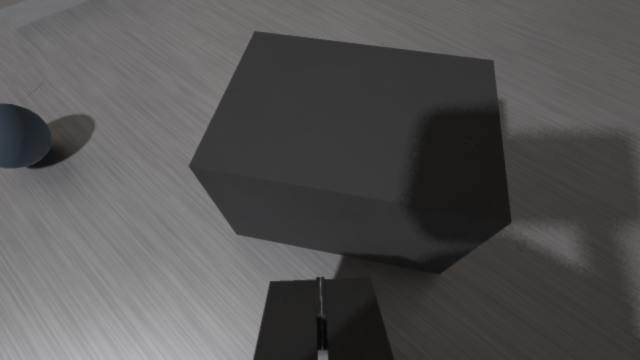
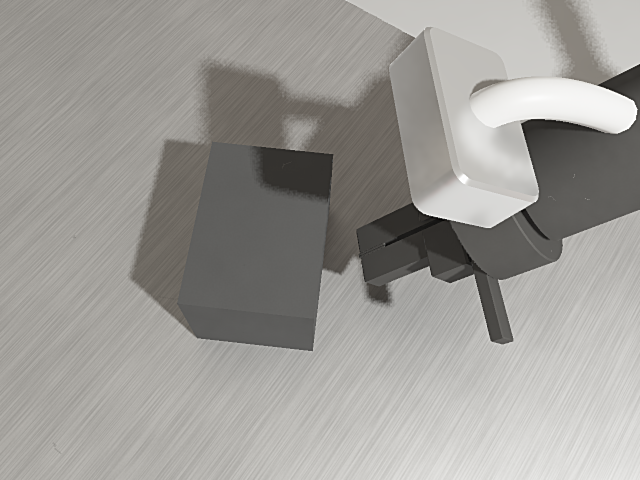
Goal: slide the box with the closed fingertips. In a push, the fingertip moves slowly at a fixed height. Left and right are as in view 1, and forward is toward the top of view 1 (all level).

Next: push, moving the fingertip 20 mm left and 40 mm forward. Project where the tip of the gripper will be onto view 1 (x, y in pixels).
[266, 176]

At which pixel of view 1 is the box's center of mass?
[350, 157]

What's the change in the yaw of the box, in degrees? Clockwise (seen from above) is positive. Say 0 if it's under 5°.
22

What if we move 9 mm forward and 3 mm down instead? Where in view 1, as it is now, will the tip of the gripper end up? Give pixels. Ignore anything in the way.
[320, 266]
